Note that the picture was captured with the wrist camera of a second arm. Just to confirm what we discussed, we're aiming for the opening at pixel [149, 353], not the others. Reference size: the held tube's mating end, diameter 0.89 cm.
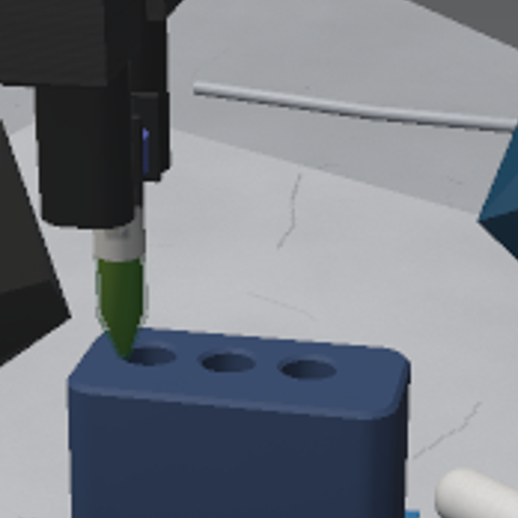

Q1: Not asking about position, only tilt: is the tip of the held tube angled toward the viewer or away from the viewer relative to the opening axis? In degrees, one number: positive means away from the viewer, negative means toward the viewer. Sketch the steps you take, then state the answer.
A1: If it were straight, the held tube would be seen about 66° from end-on
It's seen about 64° from end-on
Its tail end leans 66 - 64 = 2° toward the viewer, so its tip points away from the viewer
=> 2
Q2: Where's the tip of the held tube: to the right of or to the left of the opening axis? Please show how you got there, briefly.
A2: Tip at (123, 356), opening at (149, 353)
Gap along the axis ≈ 1.4 mm
Pushed straight in, it lands at (124, 363)
Its miss has a component of 26.2 px to the left
Scale that way ≈ 5.6 px/mm
Offset = 26.2 / 5.6 = 4.7 mm
=> Left
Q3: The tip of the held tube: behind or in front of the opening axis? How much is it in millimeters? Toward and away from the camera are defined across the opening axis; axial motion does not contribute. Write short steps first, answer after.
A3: Tip at (123, 356), opening at (149, 353)
Gap along the axis ≈ 1.4 mm
Pushed straight in, it lands at (124, 363)
Its miss has a component of 10.2 px toward the viewer
Scale that way ≈ 2.24 px/mm
Offset = 10.2 / 2.24 = 4.6 mm
=> In front, 4.6 mm
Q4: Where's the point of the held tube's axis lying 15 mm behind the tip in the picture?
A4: (120, 279)
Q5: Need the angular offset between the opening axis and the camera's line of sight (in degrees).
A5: 67 degrees
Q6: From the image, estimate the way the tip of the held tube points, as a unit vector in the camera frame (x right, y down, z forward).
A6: [0.03, 0.91, 0.41]
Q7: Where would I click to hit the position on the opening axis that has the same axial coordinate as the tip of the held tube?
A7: (149, 346)
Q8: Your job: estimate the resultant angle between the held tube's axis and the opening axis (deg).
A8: 2 degrees
